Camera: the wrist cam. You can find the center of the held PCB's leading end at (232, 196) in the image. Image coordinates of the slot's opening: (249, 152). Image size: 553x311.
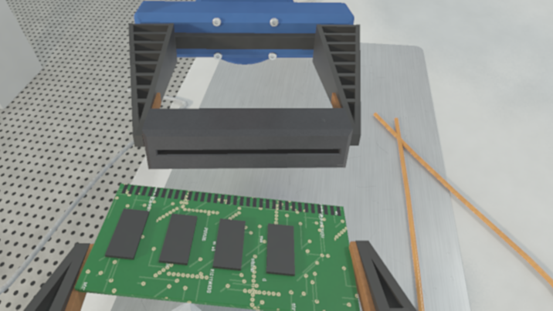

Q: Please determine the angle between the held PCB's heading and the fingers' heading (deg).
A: 6°

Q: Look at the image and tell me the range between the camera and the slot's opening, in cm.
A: 15.3 cm

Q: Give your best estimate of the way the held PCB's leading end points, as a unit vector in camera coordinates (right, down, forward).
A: [0.05, -0.56, 0.82]

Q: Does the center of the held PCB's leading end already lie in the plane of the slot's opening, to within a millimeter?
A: No

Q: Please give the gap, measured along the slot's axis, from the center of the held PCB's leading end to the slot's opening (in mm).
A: 28.8 mm

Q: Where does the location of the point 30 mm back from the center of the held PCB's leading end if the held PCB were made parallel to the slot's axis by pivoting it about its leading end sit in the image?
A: (230, 287)

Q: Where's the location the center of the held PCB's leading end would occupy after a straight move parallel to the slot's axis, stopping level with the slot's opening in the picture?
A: (233, 138)

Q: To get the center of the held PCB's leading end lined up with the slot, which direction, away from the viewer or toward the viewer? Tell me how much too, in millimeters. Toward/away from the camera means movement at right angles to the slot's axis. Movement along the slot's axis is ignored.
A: Away, 7.0 mm

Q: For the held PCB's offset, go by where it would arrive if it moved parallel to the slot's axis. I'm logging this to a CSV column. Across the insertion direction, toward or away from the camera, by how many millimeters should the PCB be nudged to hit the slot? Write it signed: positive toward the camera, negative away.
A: -7.0

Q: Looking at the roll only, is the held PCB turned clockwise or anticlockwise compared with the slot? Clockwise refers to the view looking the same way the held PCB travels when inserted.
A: Clockwise

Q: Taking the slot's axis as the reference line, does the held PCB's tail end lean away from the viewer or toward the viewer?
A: Away

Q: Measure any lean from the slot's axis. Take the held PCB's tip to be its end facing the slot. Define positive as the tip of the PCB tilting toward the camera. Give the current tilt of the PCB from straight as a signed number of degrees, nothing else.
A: 3

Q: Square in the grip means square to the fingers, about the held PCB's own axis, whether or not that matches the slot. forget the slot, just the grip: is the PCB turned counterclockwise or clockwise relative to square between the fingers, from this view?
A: clockwise

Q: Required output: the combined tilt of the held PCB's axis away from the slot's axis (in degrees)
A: 6°
